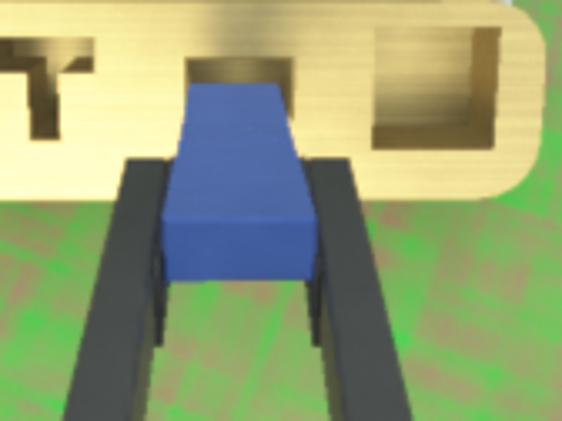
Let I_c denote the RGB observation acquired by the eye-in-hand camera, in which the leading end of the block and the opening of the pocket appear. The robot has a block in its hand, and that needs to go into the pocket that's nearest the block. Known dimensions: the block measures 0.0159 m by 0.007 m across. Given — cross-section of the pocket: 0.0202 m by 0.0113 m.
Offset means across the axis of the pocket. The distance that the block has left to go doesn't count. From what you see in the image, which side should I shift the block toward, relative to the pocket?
The right
